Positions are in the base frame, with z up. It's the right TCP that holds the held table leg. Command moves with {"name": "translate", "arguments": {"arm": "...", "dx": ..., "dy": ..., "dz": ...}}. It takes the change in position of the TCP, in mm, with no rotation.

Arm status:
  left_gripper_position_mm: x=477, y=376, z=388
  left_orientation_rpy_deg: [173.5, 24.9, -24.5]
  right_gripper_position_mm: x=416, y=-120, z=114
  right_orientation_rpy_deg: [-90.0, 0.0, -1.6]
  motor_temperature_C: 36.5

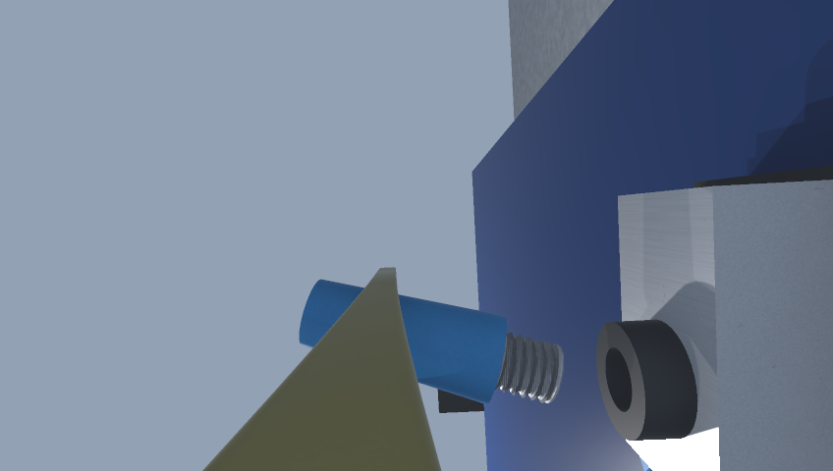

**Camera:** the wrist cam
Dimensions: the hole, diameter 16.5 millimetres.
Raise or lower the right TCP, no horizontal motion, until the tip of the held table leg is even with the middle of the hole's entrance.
{"name": "translate", "arguments": {"arm": "right", "dx": 0, "dy": 0, "dz": -17}}
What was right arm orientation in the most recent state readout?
[-90.0, 0.0, -1.6]
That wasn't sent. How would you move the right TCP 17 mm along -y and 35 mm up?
{"name": "translate", "arguments": {"arm": "right", "dx": 0, "dy": -17, "dz": 35}}
